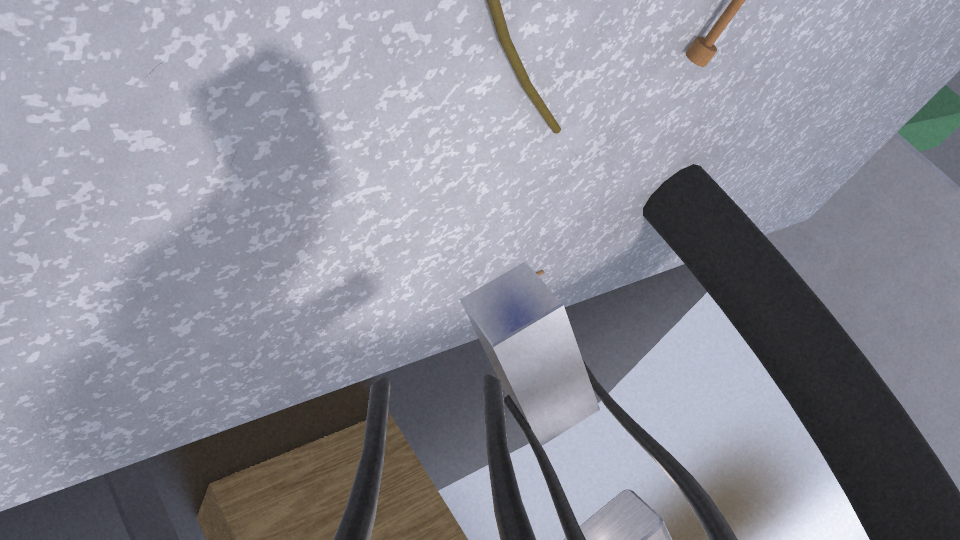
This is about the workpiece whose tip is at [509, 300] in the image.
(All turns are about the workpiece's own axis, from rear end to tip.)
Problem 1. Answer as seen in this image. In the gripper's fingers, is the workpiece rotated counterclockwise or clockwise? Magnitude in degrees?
clockwise, 5.3 degrees
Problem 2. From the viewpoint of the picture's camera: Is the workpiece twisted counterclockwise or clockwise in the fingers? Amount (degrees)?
clockwise, 5.3 degrees
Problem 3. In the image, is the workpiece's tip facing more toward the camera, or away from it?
toward
